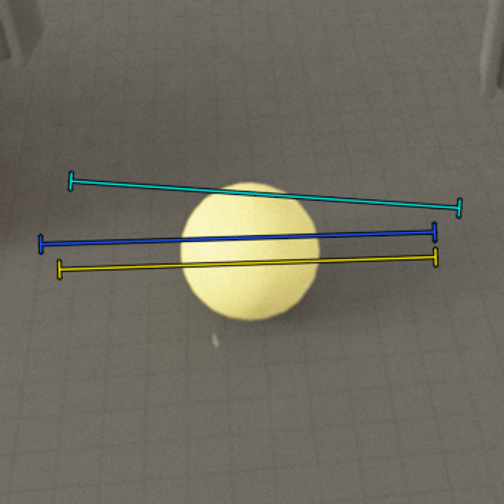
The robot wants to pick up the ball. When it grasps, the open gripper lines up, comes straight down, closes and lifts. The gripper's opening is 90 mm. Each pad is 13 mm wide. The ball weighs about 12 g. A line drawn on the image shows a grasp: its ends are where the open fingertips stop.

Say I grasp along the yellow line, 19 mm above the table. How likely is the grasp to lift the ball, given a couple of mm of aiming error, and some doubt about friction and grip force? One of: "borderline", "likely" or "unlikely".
likely
